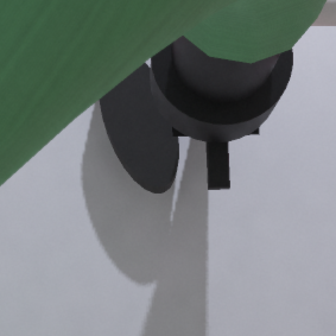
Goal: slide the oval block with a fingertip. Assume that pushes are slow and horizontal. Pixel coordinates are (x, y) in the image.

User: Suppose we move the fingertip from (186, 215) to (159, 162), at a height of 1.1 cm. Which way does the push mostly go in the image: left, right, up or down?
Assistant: up

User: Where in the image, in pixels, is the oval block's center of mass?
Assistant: (137, 119)

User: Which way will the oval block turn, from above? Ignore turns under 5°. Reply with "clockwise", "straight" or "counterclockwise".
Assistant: straight
